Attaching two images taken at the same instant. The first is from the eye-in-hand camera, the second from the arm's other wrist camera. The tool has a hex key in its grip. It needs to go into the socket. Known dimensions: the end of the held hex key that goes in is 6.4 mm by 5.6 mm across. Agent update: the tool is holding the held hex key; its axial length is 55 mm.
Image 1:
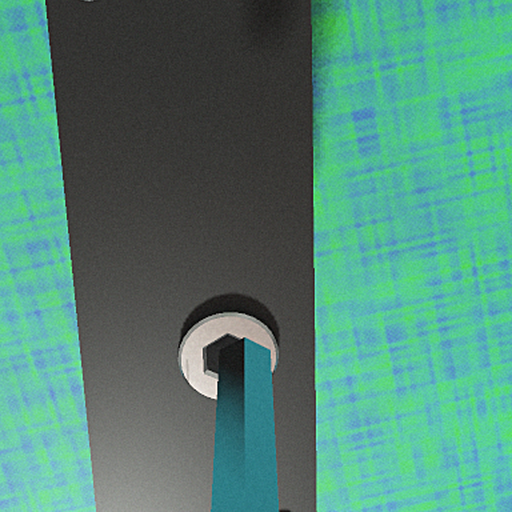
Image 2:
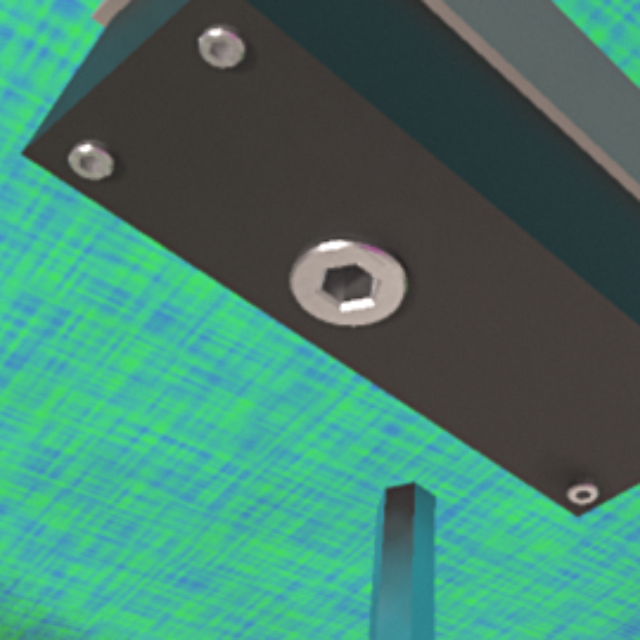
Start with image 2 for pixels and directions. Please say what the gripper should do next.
Tilt the hex key's back end 3° left and 3° farther from the camera, pivoting on its tip. Shift the hex key 0.0097 m left and 0.0091 m closer to the camera. Then guide it straight in.
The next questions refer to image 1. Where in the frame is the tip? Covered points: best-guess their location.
[244, 360]
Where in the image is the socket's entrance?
[228, 359]
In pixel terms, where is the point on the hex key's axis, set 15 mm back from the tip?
[244, 453]
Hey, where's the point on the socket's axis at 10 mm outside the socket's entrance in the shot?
[233, 403]
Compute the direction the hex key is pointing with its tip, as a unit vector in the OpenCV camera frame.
[0.00, -0.28, 0.96]
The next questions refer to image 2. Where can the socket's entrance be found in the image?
[348, 287]
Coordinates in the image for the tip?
[406, 497]
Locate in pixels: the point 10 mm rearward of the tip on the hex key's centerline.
[403, 585]
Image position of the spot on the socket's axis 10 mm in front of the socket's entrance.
[336, 352]
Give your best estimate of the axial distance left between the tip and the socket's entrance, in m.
0.0212
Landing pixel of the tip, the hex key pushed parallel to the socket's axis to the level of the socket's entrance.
[420, 346]
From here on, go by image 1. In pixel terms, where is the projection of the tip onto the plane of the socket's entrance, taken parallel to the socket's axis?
[232, 271]
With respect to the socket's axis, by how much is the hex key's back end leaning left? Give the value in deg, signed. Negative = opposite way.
4
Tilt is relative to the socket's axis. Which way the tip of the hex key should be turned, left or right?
It should be turned to the left.
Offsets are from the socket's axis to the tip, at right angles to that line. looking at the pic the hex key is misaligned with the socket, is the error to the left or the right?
to the right
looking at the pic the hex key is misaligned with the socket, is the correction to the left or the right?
to the left
